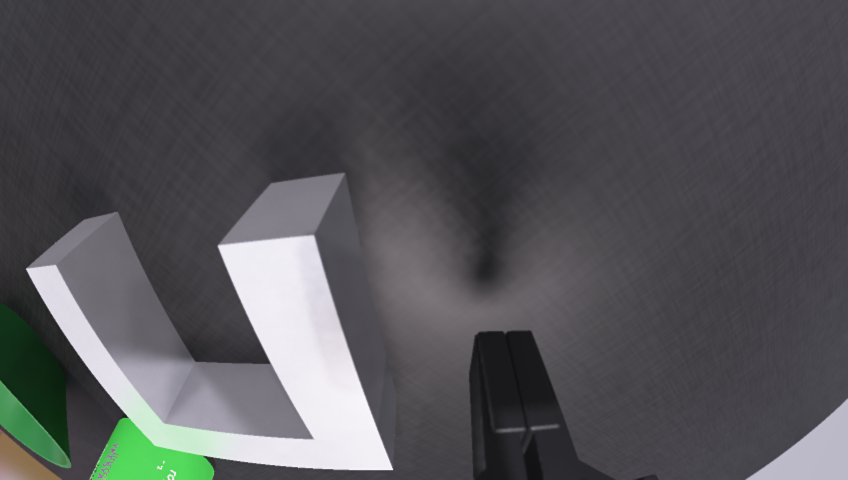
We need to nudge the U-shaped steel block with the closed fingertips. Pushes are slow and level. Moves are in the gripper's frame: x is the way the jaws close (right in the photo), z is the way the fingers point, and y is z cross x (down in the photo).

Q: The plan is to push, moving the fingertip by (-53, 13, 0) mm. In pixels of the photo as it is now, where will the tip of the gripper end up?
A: (318, 380)

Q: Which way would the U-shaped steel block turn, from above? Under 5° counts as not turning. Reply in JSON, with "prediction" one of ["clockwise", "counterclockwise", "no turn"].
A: {"prediction": "no turn"}
